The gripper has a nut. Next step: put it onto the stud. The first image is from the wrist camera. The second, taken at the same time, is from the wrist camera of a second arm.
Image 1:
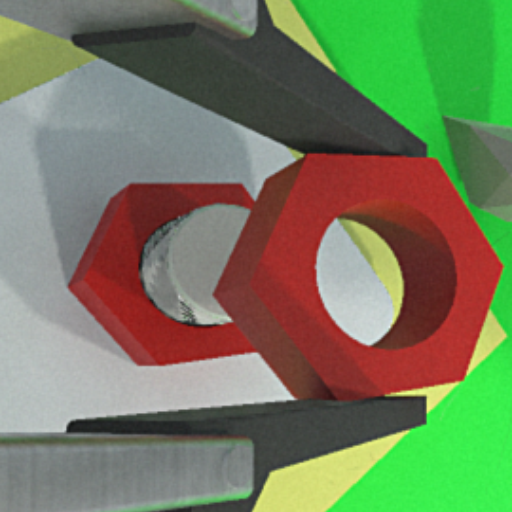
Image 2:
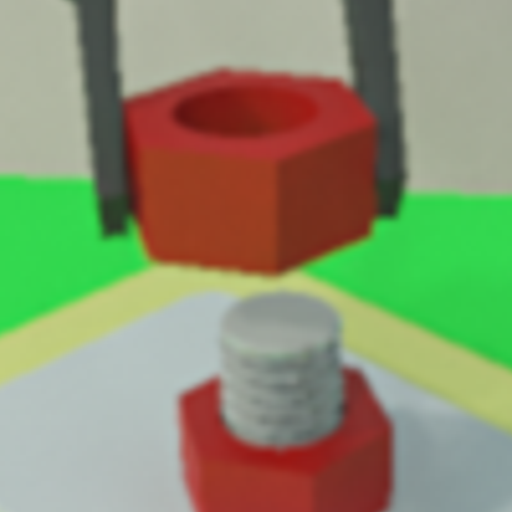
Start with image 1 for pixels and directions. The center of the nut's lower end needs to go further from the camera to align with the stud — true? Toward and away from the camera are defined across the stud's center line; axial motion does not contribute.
No

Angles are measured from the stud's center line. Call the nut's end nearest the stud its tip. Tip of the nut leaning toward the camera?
No

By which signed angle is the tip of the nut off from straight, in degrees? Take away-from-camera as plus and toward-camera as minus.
+2°
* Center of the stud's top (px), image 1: [232, 262]
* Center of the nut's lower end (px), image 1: [341, 285]
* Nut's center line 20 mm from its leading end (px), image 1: [389, 274]
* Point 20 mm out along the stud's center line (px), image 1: [269, 251]
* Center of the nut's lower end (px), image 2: [248, 223]
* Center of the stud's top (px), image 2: [280, 318]
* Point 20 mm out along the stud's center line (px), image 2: [278, 223]
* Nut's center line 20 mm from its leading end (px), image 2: [245, 112]
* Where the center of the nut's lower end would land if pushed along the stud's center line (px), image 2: [253, 351]
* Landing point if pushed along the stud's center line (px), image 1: [288, 294]
